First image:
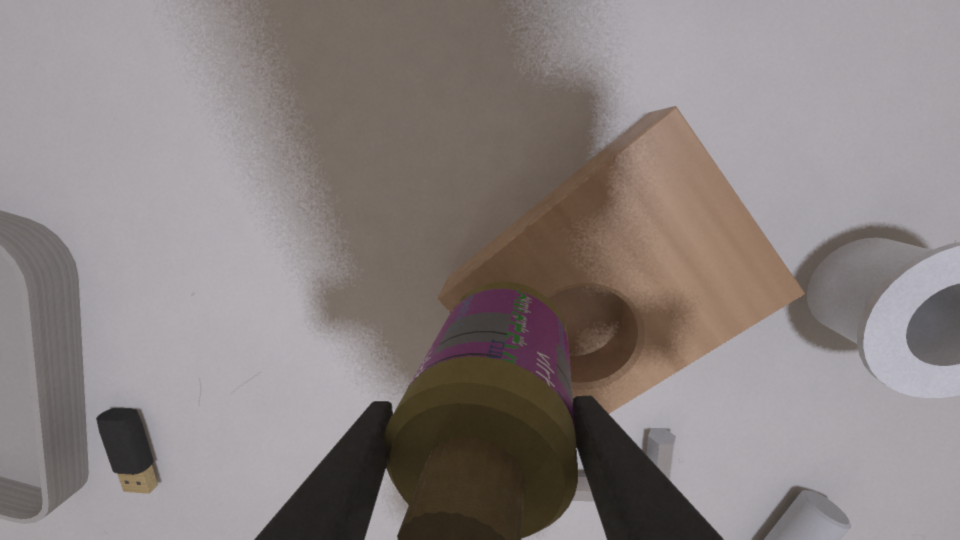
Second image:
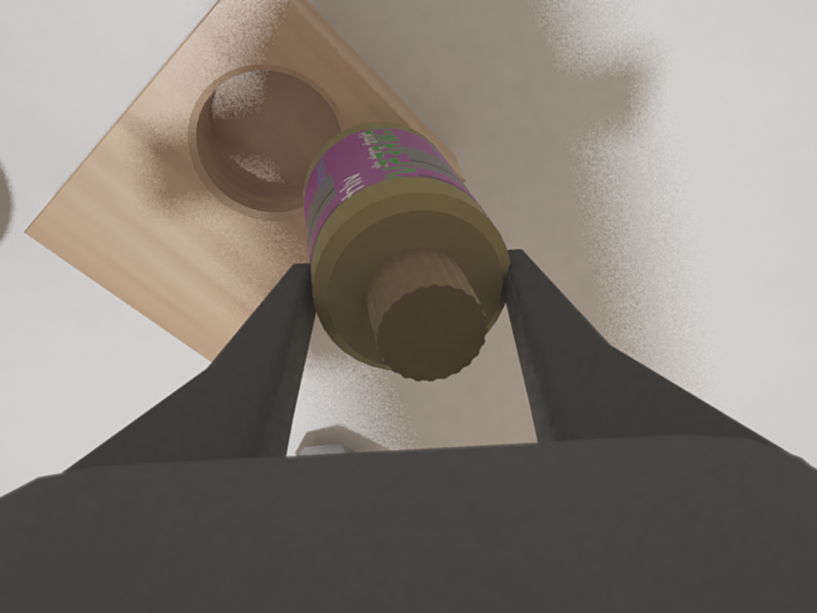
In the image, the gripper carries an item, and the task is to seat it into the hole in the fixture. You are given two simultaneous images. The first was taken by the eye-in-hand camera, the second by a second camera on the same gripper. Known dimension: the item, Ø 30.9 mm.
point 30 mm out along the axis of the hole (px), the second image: (253, 198)
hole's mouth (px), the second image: (269, 147)
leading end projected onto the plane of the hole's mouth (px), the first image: (507, 313)
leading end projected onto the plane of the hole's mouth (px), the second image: (375, 172)
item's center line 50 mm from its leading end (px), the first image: (467, 507)
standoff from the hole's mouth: 13.1 mm
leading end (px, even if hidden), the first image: (506, 334)
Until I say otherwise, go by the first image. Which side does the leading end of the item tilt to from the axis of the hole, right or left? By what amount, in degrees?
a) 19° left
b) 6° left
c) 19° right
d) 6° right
d
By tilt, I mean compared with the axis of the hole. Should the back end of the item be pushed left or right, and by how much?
Right, 6°
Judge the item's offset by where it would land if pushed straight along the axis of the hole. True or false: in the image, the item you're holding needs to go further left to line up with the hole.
False
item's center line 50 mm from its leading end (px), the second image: (422, 310)
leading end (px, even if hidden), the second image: (377, 193)
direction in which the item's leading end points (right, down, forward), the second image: [-0.17, -0.48, 0.86]
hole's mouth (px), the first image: (583, 338)
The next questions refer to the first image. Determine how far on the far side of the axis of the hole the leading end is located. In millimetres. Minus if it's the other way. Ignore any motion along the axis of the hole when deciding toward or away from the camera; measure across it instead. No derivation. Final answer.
-12.1
